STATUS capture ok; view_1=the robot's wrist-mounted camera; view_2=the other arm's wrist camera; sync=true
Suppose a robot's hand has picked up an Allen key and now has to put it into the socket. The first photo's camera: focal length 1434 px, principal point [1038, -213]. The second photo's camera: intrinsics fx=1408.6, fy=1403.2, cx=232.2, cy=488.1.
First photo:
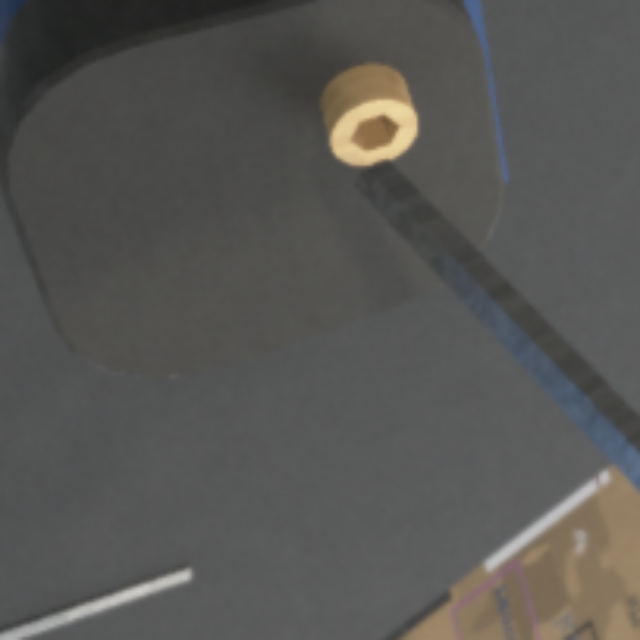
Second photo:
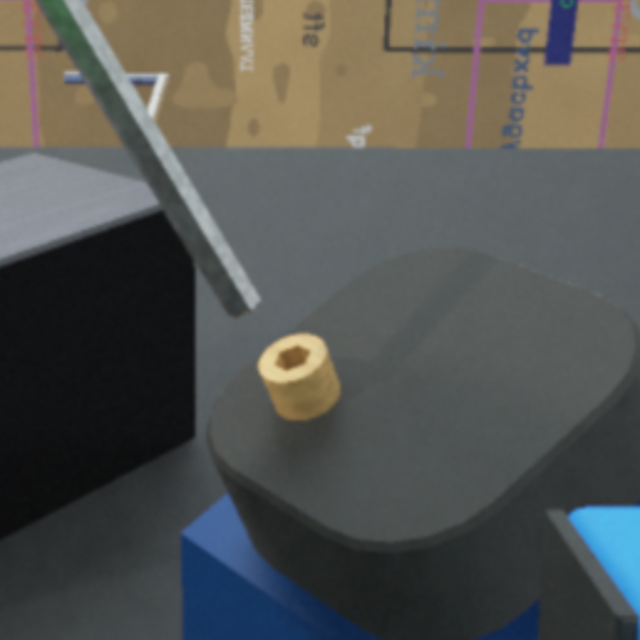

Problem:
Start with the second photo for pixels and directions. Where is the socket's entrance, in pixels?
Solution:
[292, 357]
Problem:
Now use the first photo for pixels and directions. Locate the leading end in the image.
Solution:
[375, 176]
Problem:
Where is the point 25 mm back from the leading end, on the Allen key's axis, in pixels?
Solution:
[572, 383]
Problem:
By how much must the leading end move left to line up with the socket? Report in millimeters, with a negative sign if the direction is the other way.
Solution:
-0.8
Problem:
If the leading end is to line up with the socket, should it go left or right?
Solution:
right
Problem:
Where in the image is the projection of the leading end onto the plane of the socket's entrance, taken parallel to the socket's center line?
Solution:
[354, 106]
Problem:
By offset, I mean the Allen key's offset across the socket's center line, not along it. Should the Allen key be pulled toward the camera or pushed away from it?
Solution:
pushed
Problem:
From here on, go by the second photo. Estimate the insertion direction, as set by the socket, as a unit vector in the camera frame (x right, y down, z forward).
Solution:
[0.32, 0.68, 0.66]
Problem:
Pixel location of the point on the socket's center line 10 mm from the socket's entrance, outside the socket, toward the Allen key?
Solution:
[257, 267]
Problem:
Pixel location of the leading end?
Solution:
[244, 308]
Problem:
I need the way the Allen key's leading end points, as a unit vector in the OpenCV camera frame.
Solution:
[0.49, 0.75, 0.45]
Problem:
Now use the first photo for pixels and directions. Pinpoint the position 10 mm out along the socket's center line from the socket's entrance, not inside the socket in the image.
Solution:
[401, 219]
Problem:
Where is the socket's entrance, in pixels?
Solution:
[375, 133]
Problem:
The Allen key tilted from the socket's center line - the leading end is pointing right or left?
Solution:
left
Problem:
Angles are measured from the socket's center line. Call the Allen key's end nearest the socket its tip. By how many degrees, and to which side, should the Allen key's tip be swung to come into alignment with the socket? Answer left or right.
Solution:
16 degrees, right
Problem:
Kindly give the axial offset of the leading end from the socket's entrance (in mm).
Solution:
8.2 mm
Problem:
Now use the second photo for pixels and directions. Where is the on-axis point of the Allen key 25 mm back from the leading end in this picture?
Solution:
[80, 36]
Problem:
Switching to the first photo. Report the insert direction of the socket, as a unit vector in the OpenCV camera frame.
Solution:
[-0.52, -0.43, 0.74]
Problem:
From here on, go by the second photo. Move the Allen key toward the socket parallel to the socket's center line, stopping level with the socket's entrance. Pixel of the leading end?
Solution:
[274, 381]
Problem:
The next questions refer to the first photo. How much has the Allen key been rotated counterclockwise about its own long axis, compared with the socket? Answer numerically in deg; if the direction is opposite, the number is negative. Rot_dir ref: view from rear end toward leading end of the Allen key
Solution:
-9
